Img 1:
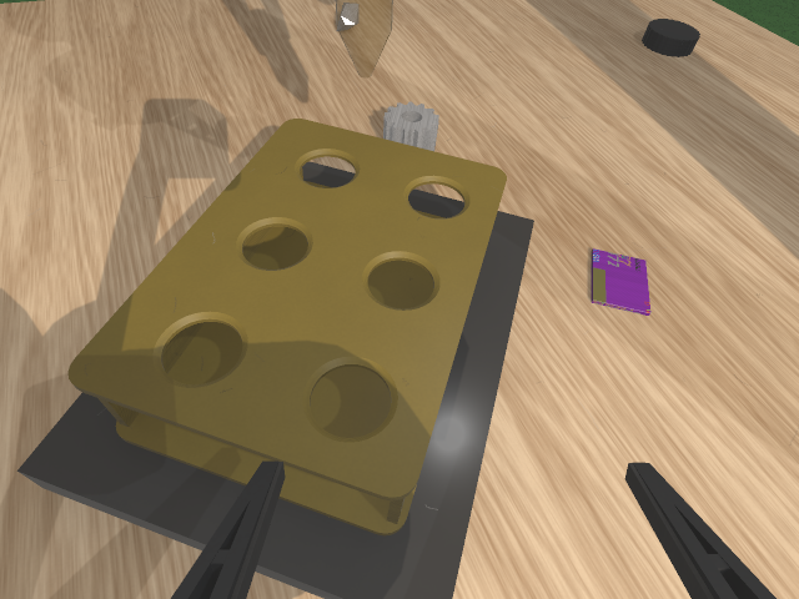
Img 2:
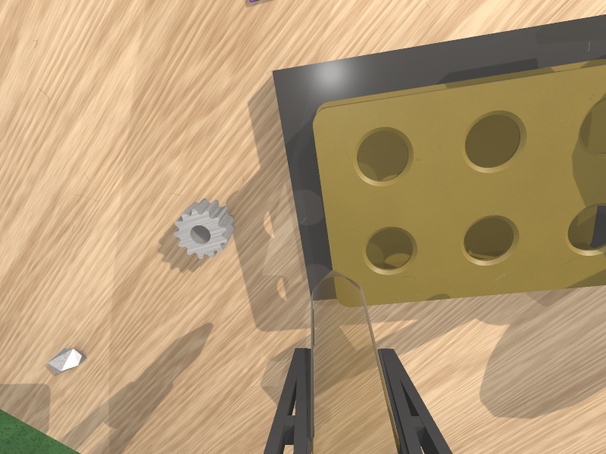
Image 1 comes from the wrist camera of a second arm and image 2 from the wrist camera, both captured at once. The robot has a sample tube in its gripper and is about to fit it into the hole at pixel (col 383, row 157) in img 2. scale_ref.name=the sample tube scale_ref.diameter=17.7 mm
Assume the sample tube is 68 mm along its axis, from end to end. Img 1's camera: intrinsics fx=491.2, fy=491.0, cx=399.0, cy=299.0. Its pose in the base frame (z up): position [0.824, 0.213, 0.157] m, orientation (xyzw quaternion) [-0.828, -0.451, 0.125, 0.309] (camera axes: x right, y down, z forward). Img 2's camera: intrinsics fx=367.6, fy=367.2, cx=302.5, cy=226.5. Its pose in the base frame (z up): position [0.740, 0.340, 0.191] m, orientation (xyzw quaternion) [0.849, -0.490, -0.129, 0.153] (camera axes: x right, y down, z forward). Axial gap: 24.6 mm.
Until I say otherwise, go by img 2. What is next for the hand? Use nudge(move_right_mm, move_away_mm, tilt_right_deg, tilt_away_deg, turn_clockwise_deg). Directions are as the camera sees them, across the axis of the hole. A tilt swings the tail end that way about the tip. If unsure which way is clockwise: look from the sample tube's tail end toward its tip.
nudge(26.4, -33.5, -3, -1, 0)
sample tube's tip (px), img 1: (365, 74)
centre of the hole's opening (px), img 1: (437, 196)
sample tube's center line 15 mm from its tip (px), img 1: (364, 30)
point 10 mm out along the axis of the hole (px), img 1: (441, 172)
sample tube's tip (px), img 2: (334, 275)
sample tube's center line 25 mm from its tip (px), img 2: (339, 316)
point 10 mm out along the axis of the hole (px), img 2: (386, 163)
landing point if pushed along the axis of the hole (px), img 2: (334, 246)
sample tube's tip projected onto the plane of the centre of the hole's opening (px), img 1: (363, 136)

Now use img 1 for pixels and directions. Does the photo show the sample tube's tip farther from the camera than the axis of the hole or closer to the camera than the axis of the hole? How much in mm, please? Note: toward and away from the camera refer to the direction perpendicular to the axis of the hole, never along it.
31.8 mm farther

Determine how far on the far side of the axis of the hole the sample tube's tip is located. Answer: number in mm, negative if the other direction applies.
31.8
